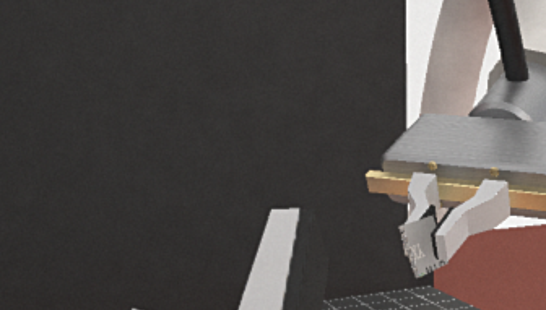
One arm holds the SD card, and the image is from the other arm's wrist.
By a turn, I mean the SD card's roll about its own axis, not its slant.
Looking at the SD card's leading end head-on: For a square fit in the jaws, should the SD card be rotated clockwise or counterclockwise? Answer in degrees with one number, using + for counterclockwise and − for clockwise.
-23
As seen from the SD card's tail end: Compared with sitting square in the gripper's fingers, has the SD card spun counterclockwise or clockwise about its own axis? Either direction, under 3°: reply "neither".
Clockwise
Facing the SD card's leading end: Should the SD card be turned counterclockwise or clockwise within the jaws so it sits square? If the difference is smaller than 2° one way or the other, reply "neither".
Clockwise
